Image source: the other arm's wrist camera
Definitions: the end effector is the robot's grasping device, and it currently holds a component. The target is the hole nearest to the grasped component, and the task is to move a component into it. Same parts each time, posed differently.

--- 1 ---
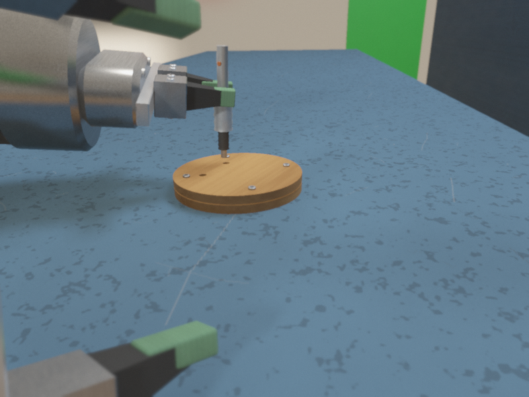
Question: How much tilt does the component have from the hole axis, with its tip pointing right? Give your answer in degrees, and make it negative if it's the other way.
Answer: -2
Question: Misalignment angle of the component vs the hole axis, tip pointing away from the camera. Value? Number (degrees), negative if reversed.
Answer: 1
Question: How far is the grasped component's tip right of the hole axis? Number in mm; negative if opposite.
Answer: -1
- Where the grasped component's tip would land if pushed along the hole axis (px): (224, 163)
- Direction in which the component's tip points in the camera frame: [-0.03, 0.91, 0.41]

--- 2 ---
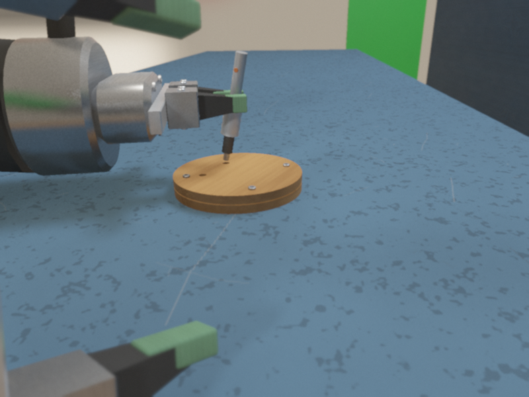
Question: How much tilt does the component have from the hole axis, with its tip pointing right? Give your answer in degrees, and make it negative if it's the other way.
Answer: -11
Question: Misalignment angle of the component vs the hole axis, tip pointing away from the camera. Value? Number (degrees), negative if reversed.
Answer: 7
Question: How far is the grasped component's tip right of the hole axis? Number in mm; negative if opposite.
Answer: 0
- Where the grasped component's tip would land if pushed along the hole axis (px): (226, 162)
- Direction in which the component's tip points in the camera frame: [-0.18, 0.86, 0.48]

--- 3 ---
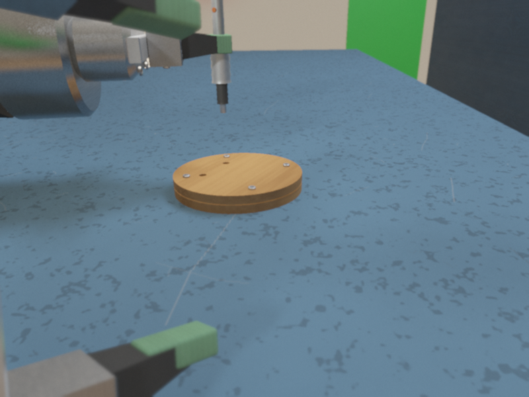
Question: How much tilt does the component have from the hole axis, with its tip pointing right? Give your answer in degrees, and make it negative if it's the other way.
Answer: 0
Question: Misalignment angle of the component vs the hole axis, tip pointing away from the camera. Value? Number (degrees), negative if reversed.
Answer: 0
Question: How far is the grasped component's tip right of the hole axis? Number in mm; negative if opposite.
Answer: 0
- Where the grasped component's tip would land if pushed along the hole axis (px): (226, 162)
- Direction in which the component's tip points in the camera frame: [0.02, 0.92, 0.39]
